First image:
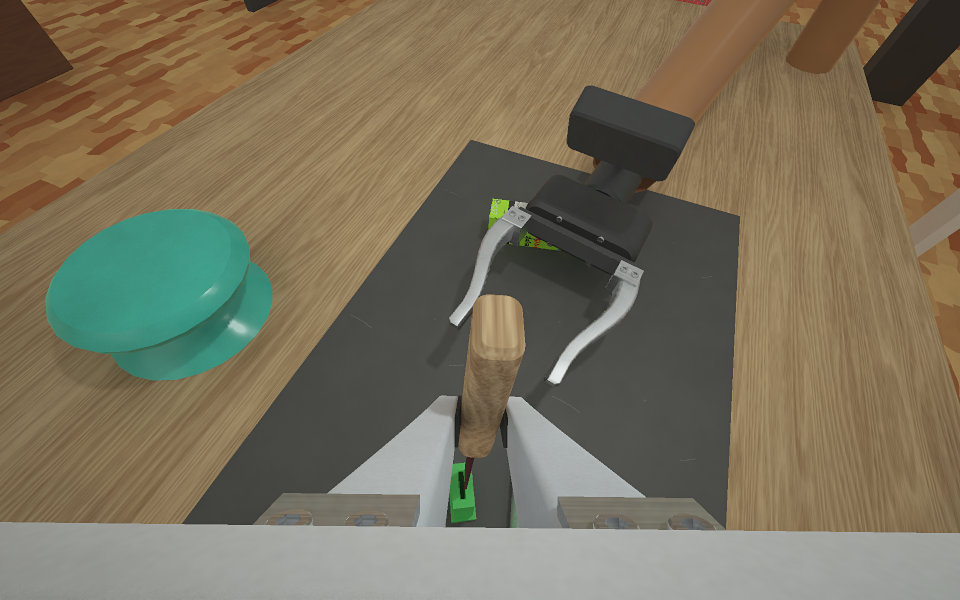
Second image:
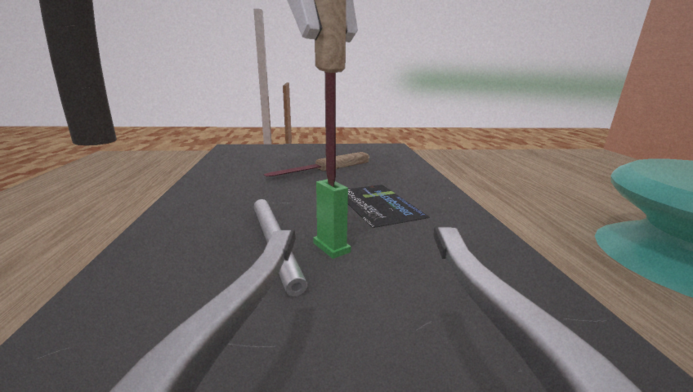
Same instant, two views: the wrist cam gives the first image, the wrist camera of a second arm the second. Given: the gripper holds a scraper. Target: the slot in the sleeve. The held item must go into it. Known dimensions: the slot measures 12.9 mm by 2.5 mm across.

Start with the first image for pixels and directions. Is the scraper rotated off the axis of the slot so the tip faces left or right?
left
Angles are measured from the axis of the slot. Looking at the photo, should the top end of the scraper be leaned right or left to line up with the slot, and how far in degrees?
Left, 3°
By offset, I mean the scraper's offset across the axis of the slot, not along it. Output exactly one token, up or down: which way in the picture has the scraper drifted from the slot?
up
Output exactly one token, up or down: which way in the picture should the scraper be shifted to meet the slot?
down
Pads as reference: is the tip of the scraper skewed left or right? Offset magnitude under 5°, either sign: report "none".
none
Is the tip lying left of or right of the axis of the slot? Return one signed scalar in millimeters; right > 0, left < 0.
1.4
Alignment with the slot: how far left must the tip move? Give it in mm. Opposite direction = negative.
1.4
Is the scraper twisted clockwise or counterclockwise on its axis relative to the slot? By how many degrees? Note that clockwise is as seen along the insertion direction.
clockwise, 7°
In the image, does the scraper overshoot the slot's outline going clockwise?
Yes.
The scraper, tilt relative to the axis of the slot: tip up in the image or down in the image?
down
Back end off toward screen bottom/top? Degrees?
Toward screen top, 4°
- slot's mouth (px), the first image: (462, 484)
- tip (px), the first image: (464, 481)
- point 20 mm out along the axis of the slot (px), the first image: (462, 477)
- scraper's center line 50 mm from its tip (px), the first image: (471, 449)
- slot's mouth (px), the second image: (331, 184)
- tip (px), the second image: (330, 185)
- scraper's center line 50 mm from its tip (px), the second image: (330, 105)
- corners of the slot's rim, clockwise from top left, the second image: (324, 182), (328, 181), (339, 187), (335, 187)
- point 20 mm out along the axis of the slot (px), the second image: (331, 154)
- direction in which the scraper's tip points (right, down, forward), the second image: [-0.02, 0.89, 0.46]
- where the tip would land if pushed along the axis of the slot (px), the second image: (330, 185)
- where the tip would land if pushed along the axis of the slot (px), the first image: (464, 481)
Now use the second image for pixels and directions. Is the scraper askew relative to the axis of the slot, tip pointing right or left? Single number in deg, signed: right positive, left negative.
0
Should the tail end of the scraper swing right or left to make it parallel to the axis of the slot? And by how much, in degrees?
0°
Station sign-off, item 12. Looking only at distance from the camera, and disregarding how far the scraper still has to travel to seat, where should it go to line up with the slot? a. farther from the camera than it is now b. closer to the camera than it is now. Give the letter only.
a
